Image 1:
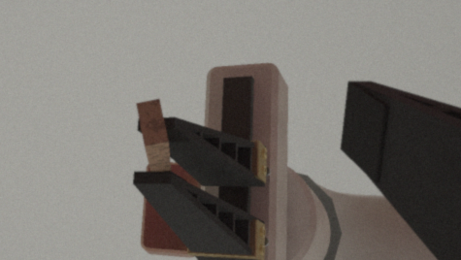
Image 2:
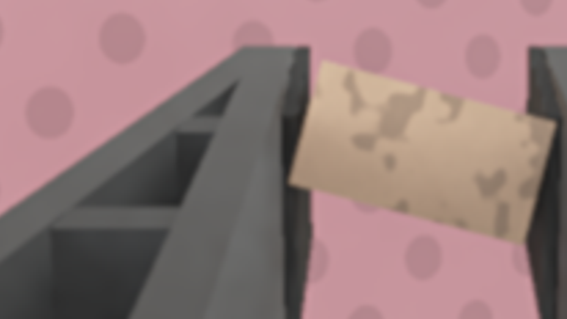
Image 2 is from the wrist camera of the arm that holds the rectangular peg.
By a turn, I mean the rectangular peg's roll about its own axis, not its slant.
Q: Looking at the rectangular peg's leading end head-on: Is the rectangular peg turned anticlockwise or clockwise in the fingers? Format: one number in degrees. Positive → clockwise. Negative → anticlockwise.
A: -15
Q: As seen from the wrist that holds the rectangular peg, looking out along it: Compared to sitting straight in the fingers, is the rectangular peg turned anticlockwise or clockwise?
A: Clockwise
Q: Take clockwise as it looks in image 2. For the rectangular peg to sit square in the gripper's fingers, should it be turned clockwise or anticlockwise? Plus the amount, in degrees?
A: 15° anticlockwise
